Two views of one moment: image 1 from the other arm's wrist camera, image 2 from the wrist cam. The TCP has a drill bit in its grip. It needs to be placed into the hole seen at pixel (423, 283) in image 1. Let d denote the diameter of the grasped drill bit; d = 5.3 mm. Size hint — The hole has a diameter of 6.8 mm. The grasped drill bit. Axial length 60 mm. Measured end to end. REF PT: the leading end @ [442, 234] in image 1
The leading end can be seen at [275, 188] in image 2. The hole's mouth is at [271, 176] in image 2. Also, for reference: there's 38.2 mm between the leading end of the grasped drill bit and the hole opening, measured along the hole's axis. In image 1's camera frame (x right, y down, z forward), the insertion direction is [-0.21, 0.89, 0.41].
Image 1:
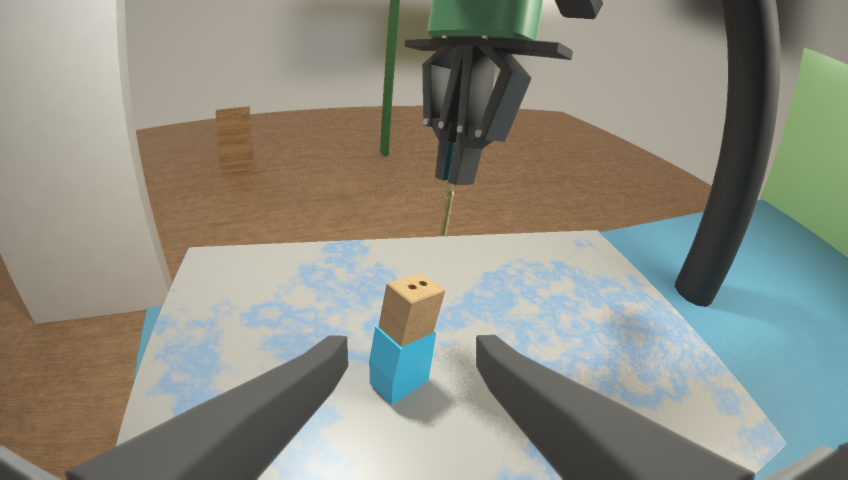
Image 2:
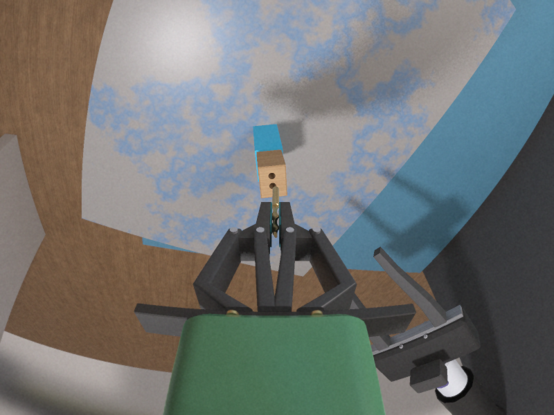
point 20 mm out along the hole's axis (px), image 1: [428, 259]
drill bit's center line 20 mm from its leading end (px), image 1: [447, 207]
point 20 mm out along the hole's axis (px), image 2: [273, 186]
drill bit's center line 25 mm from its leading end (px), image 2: [275, 205]
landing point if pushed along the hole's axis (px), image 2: [272, 169]
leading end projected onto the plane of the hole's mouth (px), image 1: [430, 281]

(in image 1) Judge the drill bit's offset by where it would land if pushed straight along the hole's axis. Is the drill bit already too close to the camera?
No

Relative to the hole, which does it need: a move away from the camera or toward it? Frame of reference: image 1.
toward

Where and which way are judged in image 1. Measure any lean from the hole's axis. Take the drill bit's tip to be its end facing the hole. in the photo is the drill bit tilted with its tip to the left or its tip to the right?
right

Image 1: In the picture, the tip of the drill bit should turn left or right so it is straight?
left

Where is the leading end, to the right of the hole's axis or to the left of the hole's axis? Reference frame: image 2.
right
